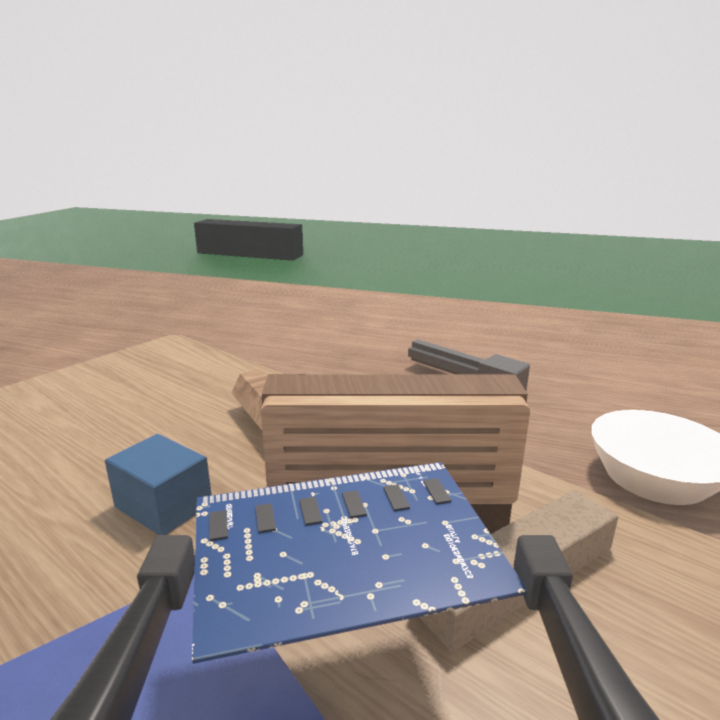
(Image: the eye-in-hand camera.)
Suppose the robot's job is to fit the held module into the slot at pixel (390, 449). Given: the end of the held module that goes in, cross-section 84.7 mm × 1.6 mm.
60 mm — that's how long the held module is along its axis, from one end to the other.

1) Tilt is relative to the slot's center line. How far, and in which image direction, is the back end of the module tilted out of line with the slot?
14° to the right

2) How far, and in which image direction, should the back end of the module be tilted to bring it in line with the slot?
14° to the left

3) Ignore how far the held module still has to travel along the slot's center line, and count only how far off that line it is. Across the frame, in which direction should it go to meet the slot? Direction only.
right

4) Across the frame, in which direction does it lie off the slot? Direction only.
left

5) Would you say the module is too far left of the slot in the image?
Yes

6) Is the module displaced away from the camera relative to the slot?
No

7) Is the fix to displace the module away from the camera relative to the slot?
Yes

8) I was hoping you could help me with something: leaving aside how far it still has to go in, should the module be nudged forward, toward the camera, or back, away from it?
back
